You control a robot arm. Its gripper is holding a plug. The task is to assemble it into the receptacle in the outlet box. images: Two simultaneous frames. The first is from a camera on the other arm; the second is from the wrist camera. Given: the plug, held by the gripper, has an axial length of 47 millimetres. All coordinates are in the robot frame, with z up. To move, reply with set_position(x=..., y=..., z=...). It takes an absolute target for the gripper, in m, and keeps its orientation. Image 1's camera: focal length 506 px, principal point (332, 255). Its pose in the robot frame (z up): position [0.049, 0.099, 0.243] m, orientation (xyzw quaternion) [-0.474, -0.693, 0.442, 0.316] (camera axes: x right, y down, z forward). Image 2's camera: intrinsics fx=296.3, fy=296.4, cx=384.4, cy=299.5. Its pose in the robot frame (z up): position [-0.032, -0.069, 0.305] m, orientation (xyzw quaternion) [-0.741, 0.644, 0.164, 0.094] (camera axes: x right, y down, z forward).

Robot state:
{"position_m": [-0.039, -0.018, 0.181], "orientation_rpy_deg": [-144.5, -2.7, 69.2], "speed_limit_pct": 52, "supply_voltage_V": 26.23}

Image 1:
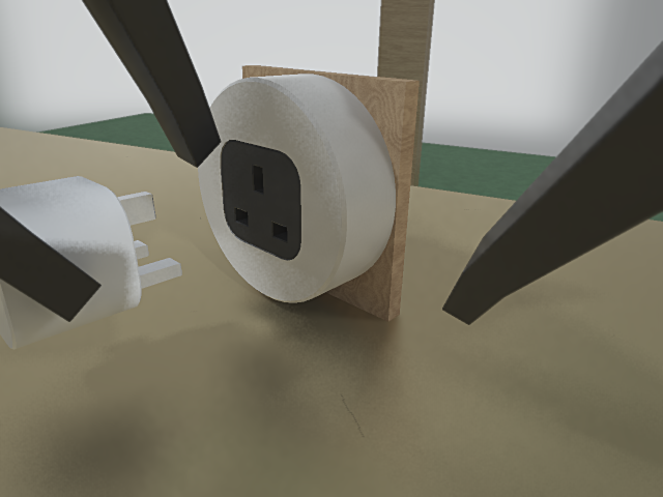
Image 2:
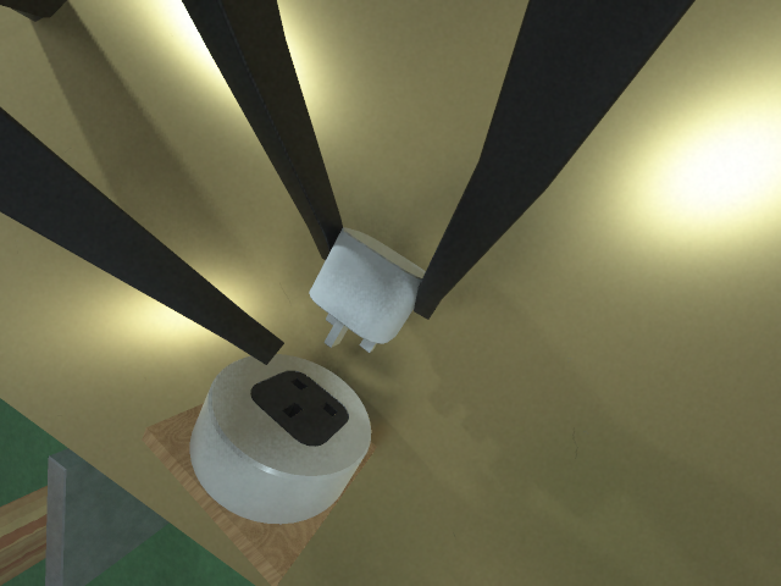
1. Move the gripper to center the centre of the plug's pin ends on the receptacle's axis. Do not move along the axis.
set_position(x=-0.038, y=-0.017, z=0.182)
